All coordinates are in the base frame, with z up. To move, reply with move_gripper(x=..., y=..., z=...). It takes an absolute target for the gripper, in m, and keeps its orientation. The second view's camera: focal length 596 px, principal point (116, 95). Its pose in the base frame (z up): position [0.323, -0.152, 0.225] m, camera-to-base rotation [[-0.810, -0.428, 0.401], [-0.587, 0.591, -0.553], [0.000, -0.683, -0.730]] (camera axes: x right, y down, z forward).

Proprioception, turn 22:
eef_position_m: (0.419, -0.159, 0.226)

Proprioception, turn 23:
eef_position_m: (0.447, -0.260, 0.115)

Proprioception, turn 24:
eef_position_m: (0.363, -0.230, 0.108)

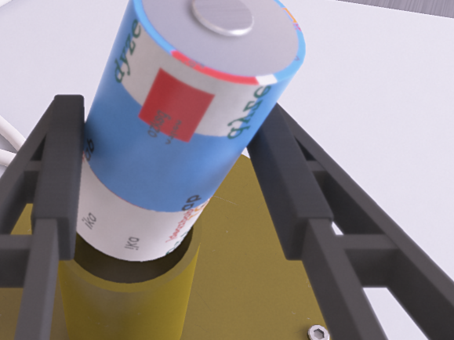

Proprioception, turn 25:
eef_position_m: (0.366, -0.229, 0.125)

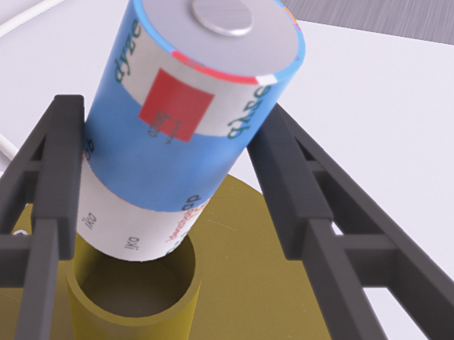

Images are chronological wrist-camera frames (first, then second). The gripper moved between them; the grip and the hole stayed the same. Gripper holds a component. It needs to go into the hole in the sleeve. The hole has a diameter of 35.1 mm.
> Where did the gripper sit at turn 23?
(0.447, -0.260, 0.115)
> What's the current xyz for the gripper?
(0.366, -0.229, 0.125)
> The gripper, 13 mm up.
move_gripper(x=0.366, y=-0.229, z=0.138)
